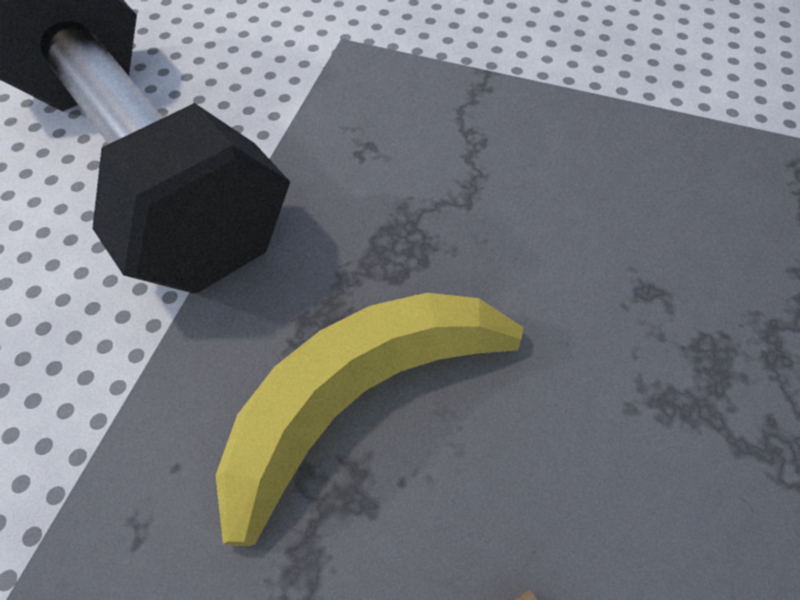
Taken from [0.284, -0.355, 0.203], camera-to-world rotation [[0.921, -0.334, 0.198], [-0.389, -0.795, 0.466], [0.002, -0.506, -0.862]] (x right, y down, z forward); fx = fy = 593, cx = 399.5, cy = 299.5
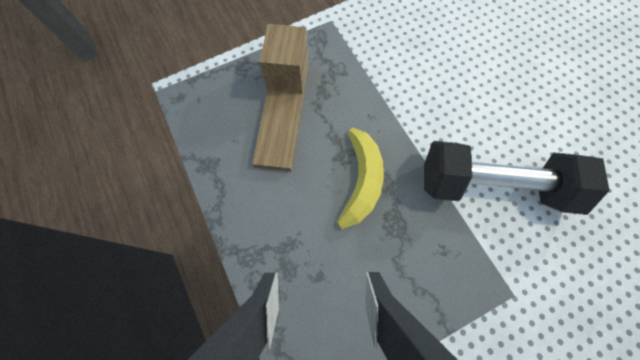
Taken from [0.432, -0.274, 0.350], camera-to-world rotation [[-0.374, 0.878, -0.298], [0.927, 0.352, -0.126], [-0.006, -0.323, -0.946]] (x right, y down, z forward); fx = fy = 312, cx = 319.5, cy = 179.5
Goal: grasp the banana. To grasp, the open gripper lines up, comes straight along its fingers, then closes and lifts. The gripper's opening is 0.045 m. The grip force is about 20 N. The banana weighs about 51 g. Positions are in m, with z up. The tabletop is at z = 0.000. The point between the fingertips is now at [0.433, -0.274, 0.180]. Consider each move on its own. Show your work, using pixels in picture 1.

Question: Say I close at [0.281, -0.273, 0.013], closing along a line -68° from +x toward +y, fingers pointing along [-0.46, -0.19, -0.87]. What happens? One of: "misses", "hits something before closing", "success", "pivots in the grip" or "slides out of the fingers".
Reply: Open fingertips: [256, 352] and [341, 440]
Their height above the table: 0.013 m
Way in: clear.
The fingers overlap it by 0.020 m from their tips.
Width at the pads: 0.028 m
Once gripped, the pads press on it head-on.
Weight: about 51 g
Center of mass: [353, 375]
The pads can hold that.
Answer: success

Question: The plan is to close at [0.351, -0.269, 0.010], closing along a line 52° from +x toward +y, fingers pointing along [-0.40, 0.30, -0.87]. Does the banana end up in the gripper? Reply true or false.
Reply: Open fingertips: [464, 373] and [487, 270]
Their height above the table: 0.010 m
Way in: clear.
The fingers overlap it by 0.009 m from their tips.
They meet a corner or a slope.
That's too steep for friction to hold.
Answer: false
